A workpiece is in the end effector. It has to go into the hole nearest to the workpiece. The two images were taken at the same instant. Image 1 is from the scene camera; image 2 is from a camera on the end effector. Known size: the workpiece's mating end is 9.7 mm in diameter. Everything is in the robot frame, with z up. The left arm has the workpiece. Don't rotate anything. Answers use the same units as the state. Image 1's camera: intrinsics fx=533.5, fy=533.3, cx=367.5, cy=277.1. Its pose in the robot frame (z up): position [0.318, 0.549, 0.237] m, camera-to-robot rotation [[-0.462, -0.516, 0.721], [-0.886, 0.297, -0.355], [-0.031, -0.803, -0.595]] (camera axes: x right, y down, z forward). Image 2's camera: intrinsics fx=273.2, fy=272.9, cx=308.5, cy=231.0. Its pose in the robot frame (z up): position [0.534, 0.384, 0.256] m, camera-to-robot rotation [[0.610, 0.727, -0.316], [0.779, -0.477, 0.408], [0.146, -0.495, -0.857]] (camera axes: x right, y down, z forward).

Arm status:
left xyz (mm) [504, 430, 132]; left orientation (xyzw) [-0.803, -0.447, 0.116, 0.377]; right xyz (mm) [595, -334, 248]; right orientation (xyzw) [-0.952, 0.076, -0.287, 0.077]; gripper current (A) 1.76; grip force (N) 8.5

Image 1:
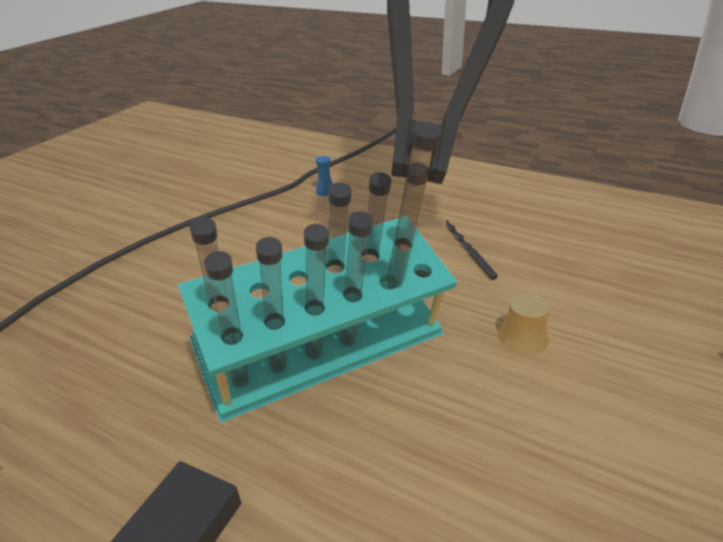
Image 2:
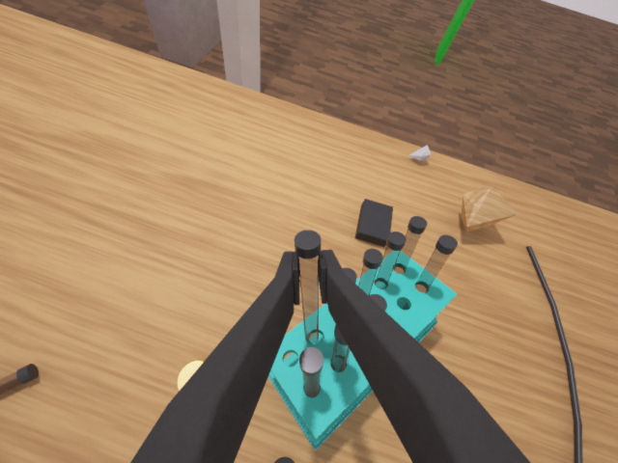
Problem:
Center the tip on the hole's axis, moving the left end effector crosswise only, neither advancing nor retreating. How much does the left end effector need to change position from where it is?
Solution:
[1, 3, 0]
